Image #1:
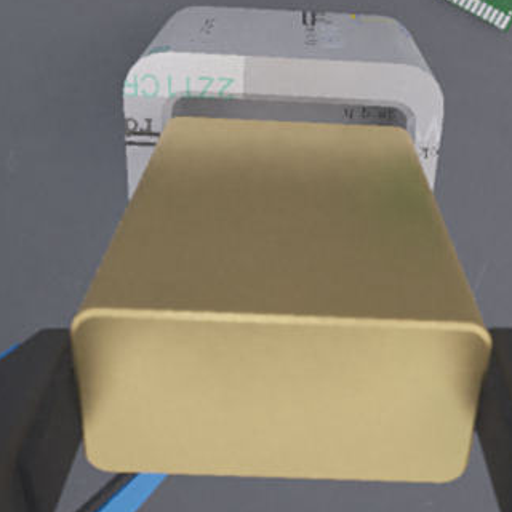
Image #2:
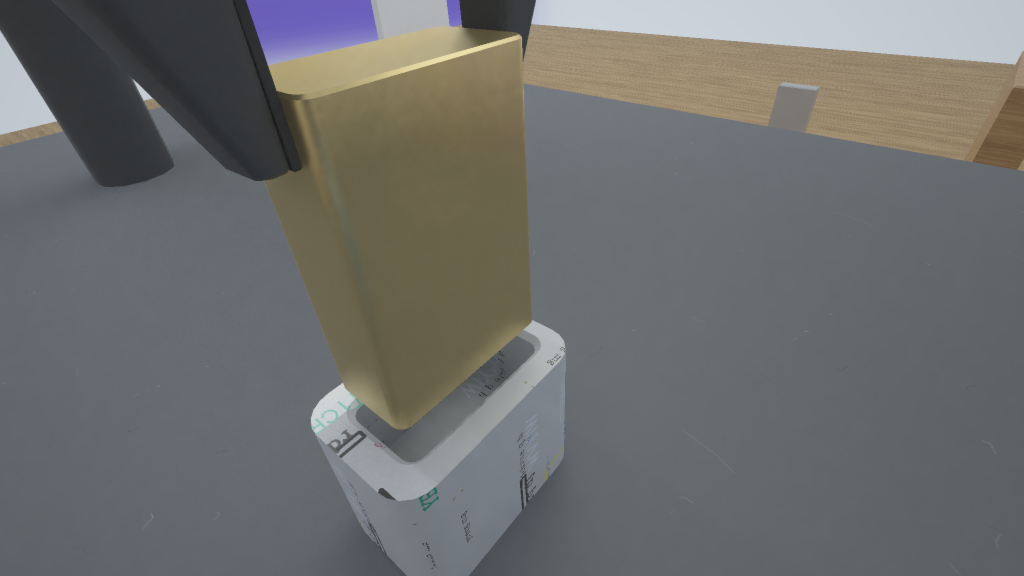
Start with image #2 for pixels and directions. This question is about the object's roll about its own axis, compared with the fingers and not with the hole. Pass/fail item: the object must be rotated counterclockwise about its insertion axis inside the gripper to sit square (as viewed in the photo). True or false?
True
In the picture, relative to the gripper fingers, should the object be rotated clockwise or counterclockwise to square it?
It should be rotated counterclockwise.
